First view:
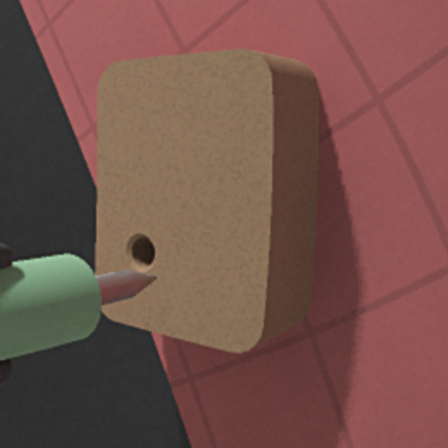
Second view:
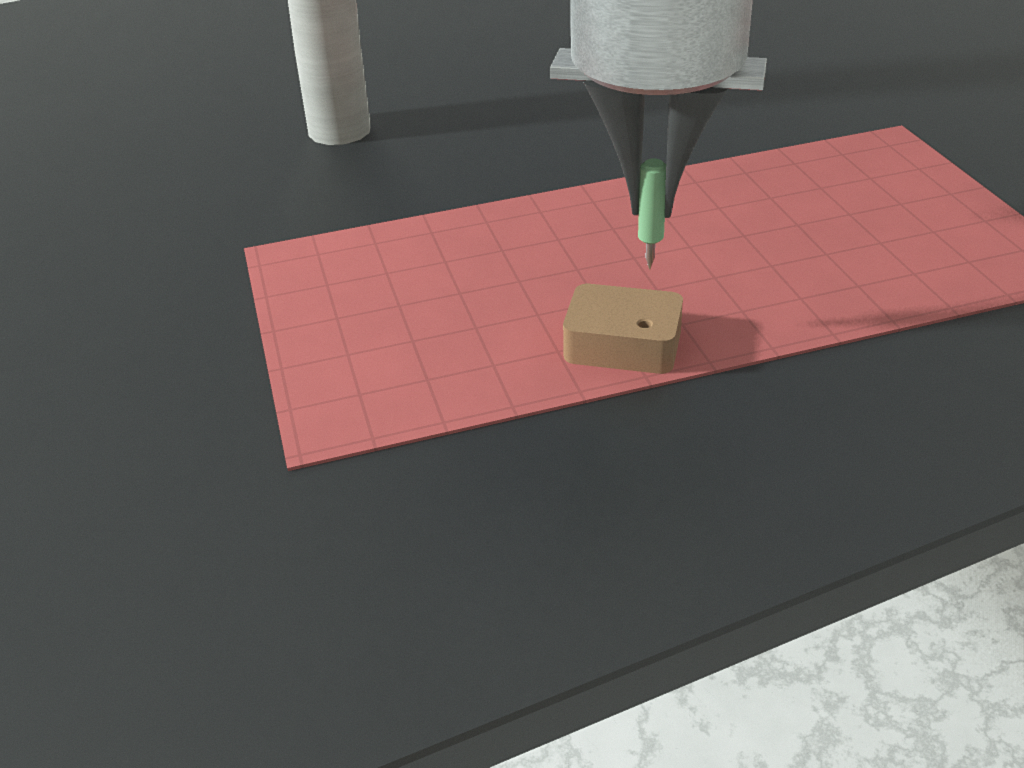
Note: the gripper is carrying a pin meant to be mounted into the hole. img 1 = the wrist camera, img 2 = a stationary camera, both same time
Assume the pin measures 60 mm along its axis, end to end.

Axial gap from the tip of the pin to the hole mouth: 20.0 mm
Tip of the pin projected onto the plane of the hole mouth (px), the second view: x=648, y=301
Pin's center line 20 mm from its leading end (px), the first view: x=68, y=297
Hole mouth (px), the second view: x=644, y=323

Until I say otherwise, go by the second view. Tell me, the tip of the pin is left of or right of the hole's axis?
Right

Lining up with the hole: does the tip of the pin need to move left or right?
Left
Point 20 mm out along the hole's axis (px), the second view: x=645, y=290
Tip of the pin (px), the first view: x=154, y=277

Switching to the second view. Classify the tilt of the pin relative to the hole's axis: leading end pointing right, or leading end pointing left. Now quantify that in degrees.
0 deg
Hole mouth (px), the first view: x=140, y=252
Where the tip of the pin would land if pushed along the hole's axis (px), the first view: x=219, y=261

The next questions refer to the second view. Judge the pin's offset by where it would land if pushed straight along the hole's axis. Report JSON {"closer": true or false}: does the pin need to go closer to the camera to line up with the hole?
{"closer": true}

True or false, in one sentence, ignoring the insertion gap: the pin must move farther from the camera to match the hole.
False, it must not move farther from the camera.
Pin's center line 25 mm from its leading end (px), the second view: x=651, y=227
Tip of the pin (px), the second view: x=649, y=269
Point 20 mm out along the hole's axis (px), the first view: x=73, y=265
